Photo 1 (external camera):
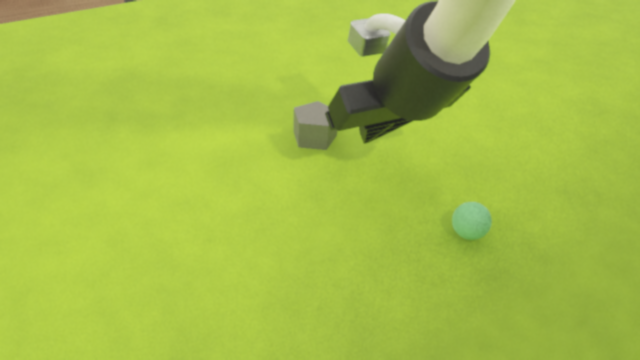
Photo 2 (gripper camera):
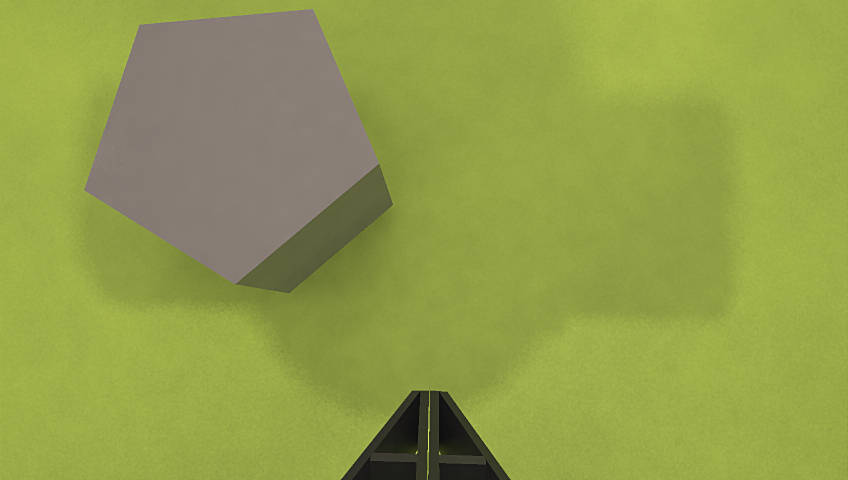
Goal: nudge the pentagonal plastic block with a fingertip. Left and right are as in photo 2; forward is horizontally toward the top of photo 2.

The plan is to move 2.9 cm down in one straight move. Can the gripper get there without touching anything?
No.
